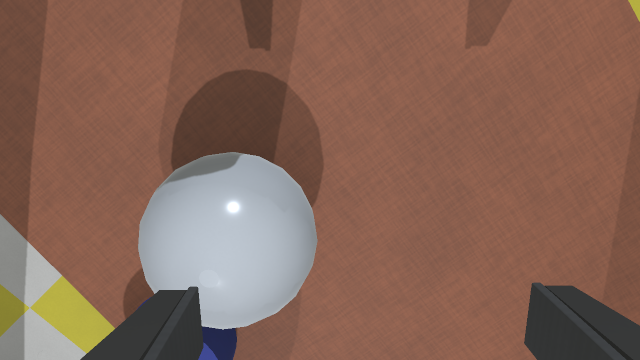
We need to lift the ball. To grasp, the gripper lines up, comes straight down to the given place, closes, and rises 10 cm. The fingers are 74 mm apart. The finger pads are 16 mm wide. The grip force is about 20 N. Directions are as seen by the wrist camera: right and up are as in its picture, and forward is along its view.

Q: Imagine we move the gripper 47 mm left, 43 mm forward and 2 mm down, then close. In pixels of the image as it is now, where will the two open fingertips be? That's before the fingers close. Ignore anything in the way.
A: [100, 278] and [320, 276]

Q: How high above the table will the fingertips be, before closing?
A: 59 mm

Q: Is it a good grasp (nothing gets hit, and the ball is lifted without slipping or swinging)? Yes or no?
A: No

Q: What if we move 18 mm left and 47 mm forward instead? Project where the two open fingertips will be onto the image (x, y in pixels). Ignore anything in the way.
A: [190, 269] and [404, 267]

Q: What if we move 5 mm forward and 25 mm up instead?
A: [209, 206] and [518, 203]

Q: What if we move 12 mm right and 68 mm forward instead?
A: [283, 257] and [468, 255]
